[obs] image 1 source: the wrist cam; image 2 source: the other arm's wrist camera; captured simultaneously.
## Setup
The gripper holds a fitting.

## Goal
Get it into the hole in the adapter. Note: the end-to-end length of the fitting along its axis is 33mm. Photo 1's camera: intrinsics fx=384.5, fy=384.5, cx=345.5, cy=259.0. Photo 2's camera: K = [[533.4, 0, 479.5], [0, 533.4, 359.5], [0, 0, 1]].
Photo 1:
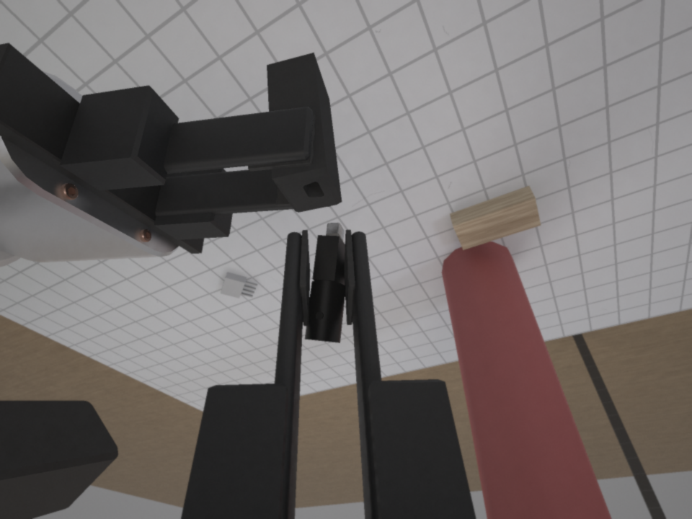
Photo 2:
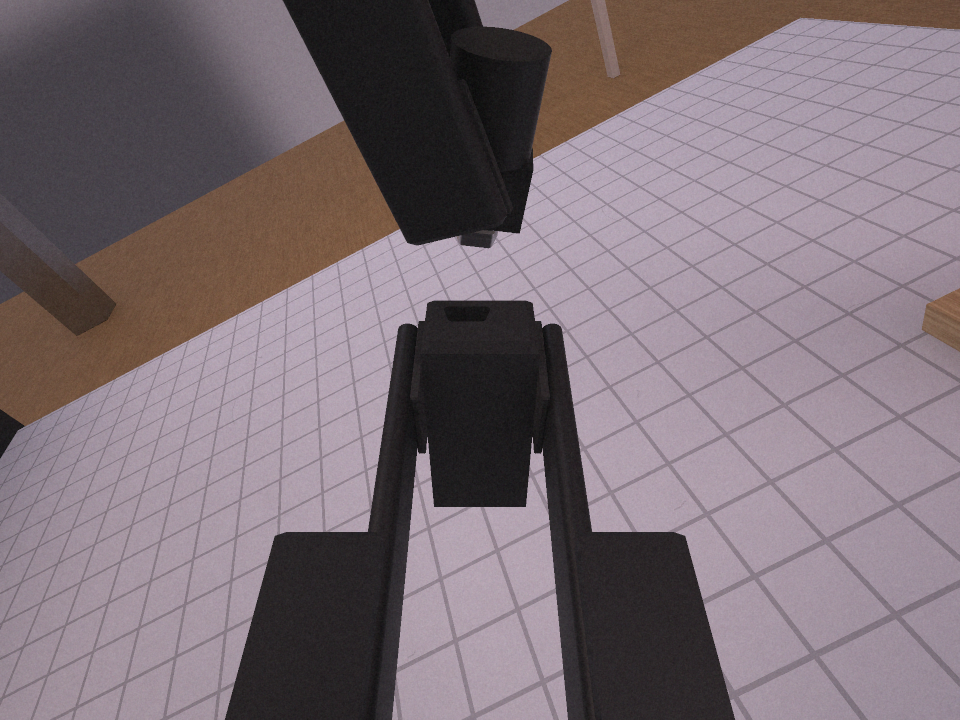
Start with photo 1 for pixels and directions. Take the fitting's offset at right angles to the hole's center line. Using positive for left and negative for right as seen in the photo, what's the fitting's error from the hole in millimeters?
-6 mm

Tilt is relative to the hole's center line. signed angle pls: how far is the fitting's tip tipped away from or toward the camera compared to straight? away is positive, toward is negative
-9.2°

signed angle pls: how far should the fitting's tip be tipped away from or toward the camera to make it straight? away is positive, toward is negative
+9.2°

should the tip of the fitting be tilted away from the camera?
yes

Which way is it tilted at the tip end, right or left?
right
